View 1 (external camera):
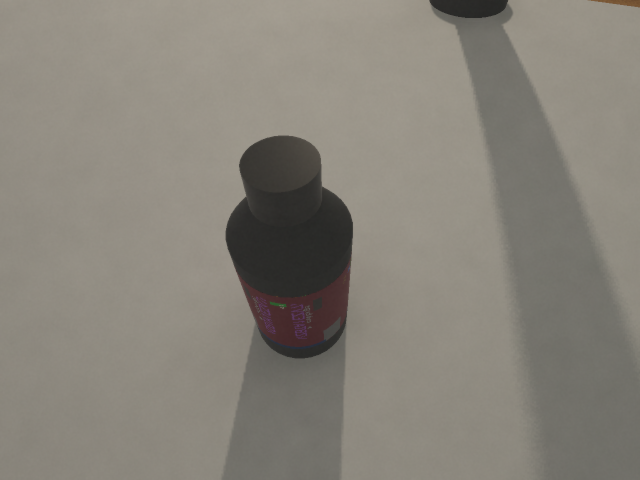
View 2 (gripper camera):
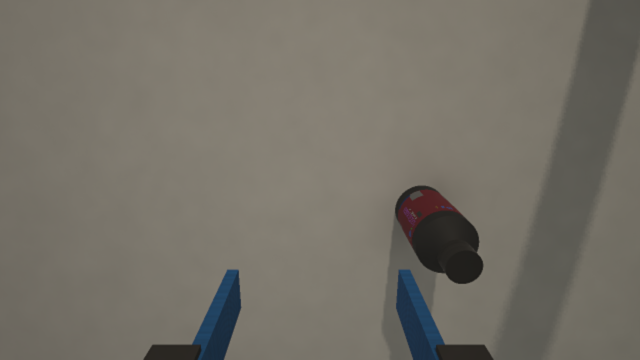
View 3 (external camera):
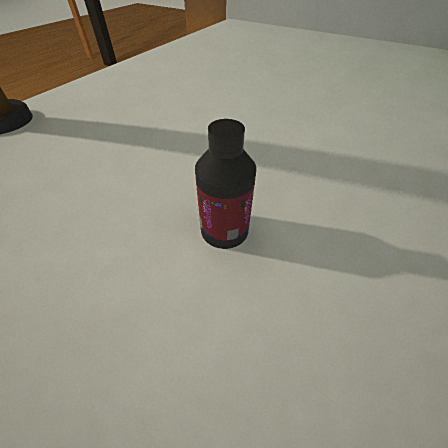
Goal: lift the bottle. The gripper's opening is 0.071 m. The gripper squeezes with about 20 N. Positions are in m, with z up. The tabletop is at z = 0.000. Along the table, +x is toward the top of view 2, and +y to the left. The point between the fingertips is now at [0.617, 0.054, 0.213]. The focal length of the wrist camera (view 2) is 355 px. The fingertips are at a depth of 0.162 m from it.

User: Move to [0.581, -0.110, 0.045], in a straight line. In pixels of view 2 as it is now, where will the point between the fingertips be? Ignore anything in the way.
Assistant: [494, 218]

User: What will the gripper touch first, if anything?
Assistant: The bottle

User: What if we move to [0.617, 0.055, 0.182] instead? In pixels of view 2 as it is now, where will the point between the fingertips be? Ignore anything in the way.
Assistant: [316, 254]

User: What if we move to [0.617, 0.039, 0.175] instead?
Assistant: [346, 248]

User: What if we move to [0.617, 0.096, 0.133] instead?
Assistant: [255, 219]
